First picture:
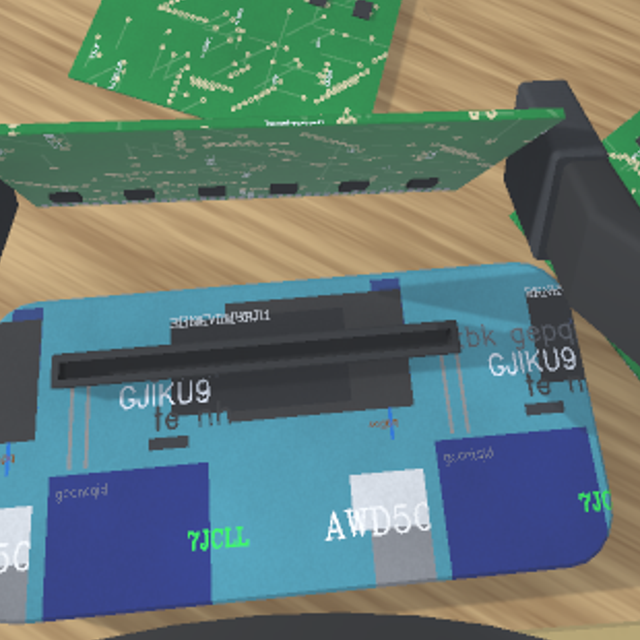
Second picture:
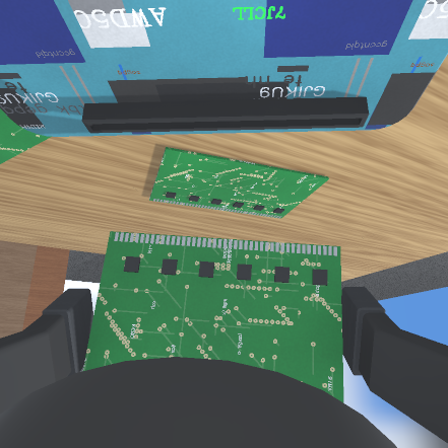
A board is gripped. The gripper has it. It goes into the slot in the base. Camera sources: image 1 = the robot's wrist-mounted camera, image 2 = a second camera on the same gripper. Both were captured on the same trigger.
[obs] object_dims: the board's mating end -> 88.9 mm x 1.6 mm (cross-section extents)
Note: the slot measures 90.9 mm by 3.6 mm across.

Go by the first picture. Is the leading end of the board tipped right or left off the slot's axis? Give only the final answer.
Left

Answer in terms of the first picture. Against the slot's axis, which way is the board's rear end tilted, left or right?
Right

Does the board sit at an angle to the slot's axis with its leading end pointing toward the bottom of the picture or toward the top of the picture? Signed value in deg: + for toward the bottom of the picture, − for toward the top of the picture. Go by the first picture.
0

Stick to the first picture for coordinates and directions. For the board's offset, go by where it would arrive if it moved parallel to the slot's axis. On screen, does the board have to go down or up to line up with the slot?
Down

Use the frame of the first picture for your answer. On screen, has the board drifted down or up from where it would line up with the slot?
Up

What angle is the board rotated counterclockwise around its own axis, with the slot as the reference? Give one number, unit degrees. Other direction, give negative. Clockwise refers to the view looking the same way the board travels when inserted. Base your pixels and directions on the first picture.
-1

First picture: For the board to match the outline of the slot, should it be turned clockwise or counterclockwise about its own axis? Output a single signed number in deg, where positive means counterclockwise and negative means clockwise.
+1
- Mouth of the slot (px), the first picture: [257, 353]
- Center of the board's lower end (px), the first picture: [252, 195]
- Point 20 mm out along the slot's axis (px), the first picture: [254, 354]
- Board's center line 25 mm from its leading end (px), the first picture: [258, 170]
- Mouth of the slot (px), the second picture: [224, 124]
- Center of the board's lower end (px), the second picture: [224, 239]
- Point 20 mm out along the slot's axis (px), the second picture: [224, 177]
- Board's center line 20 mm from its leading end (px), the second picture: [220, 290]
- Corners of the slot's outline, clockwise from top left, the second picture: [89, 124], [361, 118], [358, 124], [93, 130]
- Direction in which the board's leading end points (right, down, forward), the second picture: [0.07, -0.94, 0.33]
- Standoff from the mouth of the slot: 30.1 mm
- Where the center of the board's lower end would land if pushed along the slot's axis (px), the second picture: [224, 170]
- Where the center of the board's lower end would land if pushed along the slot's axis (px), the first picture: [257, 216]

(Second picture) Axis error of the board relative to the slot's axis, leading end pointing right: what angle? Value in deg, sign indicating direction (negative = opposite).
+4

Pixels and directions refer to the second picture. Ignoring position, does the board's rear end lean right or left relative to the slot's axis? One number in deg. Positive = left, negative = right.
+4

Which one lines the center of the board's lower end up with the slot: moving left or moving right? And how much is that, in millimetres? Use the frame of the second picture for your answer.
0.2 mm left

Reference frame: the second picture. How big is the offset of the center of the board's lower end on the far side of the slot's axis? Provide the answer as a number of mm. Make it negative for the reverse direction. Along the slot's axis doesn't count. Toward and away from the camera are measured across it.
+30.7

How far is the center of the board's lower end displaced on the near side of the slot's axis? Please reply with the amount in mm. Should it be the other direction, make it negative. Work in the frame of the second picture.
-30.7
